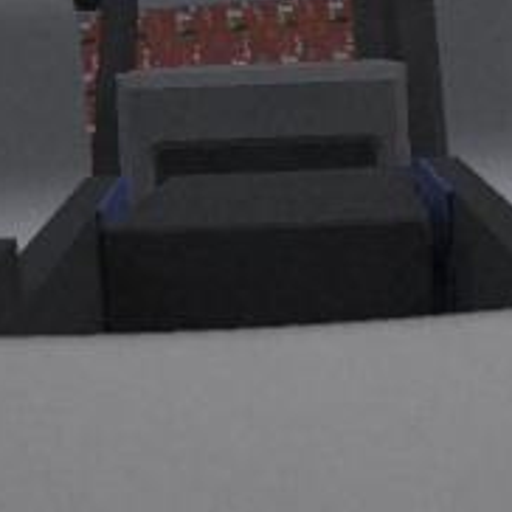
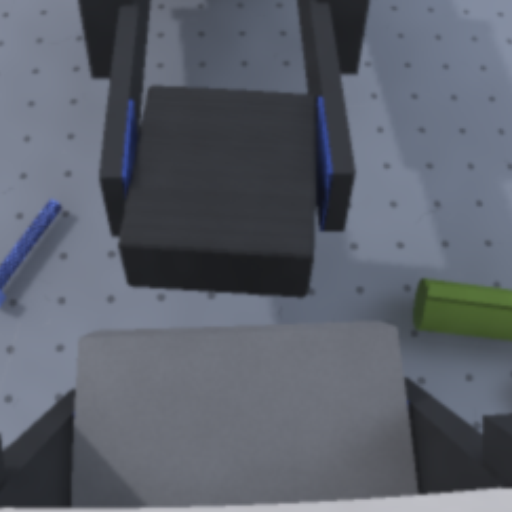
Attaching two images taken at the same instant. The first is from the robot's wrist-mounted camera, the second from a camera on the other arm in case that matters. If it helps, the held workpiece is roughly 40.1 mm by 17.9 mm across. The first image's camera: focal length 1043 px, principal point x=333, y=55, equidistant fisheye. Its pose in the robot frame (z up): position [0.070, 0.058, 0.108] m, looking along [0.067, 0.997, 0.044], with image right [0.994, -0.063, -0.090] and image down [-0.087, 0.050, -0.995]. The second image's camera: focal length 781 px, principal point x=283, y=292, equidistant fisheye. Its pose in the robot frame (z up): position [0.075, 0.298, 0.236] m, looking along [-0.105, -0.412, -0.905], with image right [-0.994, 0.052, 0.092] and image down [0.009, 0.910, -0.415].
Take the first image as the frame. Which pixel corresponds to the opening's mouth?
x=266, y=197

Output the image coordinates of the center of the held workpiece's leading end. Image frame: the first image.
x=292, y=225

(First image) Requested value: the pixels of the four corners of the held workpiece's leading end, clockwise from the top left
x=171, y=178, x=410, y=168, x=415, y=269, x=178, y=278

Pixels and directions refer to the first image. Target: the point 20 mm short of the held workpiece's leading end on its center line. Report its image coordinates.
x=282, y=251

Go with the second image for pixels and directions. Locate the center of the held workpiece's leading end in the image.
x=215, y=273

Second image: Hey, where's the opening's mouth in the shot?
x=238, y=373

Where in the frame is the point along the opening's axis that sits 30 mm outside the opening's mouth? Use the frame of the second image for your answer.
x=234, y=242

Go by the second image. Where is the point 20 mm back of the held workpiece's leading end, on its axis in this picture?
x=223, y=196

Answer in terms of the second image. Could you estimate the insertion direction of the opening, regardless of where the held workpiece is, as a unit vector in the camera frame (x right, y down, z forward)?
[0.06, 0.88, -0.48]

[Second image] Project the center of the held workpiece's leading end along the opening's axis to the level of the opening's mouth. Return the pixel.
x=218, y=375

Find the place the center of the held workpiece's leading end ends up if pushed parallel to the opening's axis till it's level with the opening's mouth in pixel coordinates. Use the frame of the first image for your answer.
x=289, y=202

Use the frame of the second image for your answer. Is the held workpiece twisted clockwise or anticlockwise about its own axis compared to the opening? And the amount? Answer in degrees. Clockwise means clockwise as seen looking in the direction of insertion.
1° anticlockwise

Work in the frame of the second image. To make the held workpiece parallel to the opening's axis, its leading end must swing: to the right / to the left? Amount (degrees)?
6° right

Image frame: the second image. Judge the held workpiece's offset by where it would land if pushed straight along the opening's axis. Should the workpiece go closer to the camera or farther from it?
Closer

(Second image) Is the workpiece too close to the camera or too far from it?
Too far
